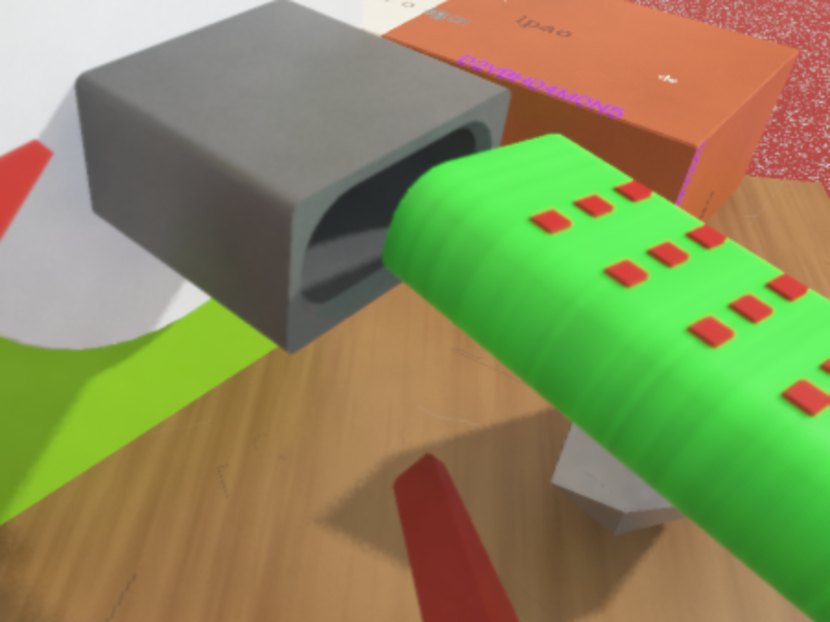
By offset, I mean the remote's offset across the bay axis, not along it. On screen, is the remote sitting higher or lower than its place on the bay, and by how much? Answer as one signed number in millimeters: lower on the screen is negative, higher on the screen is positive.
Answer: +7.8 mm
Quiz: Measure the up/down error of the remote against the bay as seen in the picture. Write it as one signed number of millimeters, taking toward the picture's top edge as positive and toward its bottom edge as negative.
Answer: +7.8 mm
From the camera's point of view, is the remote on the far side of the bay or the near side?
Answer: The far side
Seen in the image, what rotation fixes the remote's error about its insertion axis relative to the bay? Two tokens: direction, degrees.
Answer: anticlockwise 9.3
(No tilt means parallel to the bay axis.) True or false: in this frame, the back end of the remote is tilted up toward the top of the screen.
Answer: False
